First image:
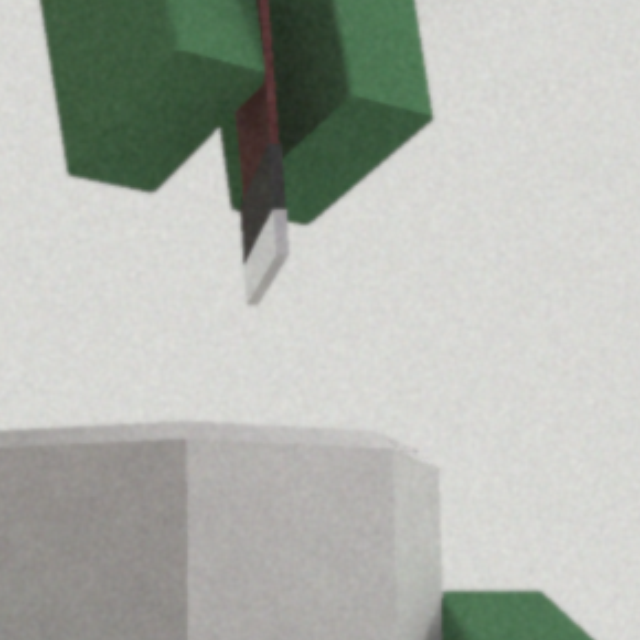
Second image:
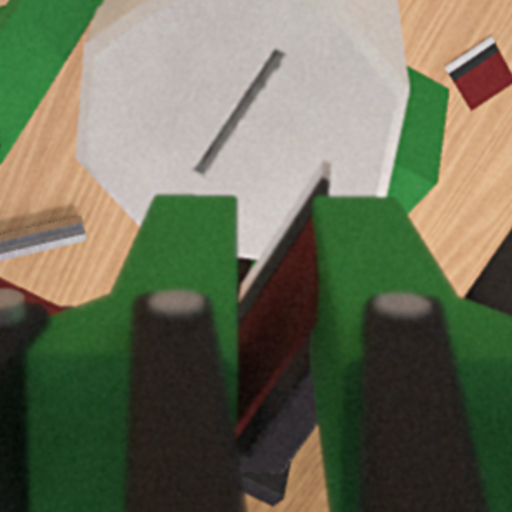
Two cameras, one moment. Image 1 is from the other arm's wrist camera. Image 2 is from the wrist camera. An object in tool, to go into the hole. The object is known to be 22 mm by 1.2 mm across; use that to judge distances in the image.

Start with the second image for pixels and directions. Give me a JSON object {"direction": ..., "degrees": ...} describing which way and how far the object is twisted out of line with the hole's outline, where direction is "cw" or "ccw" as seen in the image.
{"direction": "ccw", "degrees": 3}
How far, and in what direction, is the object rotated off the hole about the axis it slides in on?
3 degrees counterclockwise
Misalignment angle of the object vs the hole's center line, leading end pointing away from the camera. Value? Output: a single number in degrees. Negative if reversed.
1
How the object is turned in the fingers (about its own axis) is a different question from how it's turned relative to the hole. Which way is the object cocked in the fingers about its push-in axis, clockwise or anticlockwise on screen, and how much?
clockwise, 27°
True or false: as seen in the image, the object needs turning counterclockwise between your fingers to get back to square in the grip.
True
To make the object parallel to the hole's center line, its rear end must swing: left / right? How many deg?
Right, 3°
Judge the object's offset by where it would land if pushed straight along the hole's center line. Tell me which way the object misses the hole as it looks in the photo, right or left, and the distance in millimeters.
Right, 7.3 millimeters
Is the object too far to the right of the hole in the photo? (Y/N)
Y
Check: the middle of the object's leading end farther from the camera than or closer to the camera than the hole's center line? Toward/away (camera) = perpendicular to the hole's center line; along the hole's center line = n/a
Farther
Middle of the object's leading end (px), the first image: (266, 282)
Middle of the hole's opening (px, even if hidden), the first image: (164, 453)
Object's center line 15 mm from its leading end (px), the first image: (255, 127)
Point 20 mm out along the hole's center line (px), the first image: (163, 245)
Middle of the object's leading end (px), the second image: (285, 226)
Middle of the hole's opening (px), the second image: (237, 114)
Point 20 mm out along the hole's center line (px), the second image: (228, 196)
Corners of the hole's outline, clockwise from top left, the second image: (274, 49), (285, 55), (203, 176), (193, 171)
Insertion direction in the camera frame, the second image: [0.07, -0.46, 0.88]
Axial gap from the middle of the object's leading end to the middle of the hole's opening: 15.8 mm
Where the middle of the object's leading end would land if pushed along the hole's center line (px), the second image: (287, 160)
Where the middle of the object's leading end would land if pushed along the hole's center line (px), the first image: (268, 450)
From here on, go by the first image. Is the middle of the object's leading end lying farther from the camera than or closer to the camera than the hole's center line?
Closer
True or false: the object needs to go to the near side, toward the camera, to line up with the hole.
False
